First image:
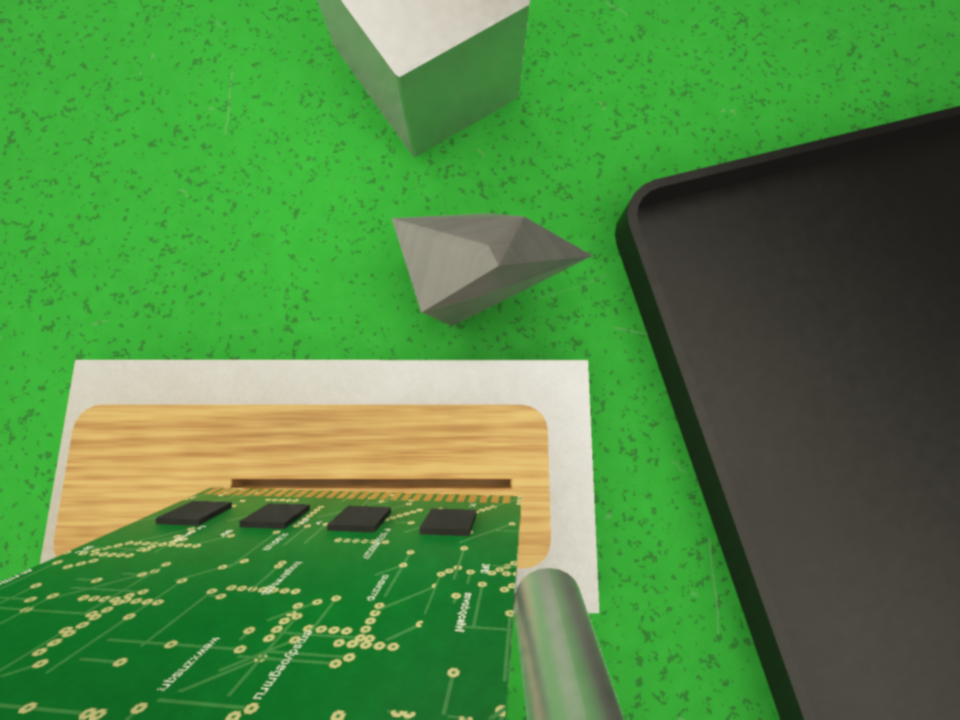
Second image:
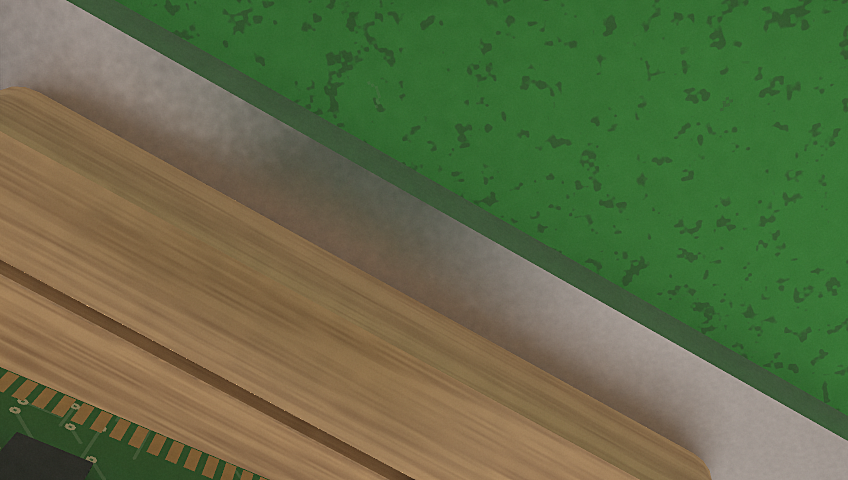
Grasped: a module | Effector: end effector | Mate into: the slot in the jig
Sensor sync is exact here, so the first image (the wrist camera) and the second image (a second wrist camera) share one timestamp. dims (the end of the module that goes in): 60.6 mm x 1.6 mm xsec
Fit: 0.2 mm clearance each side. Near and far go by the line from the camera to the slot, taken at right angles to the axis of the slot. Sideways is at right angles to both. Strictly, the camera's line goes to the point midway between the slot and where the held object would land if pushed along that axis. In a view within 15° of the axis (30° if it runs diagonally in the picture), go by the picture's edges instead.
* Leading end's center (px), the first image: (359, 495)
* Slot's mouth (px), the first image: (371, 483)
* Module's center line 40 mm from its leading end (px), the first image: (203, 633)
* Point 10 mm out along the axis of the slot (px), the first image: (359, 487)
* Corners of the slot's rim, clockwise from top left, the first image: (234, 479), (508, 479), (508, 488), (233, 488)
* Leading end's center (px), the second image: (139, 431)
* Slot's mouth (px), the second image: (196, 372)
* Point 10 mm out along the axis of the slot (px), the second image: (158, 423)
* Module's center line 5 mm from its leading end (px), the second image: (124, 456)
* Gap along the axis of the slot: 13.2 mm
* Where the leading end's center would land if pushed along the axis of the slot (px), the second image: (192, 362)
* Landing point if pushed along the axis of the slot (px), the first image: (375, 489)

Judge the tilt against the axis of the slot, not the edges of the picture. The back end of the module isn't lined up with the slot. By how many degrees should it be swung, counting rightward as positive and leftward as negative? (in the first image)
+7°

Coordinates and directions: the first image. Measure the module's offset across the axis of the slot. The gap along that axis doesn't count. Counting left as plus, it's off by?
-0.9 mm

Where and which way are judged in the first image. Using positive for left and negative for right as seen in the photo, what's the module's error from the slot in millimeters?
-0.9 mm

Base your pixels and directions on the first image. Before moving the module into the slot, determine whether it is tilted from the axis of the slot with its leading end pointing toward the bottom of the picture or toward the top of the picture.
Up

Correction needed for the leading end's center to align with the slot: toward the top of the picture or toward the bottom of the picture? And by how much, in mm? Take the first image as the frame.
Up, 1.1 mm

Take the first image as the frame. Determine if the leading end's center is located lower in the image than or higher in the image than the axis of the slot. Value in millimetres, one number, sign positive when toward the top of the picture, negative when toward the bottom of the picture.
-1.1
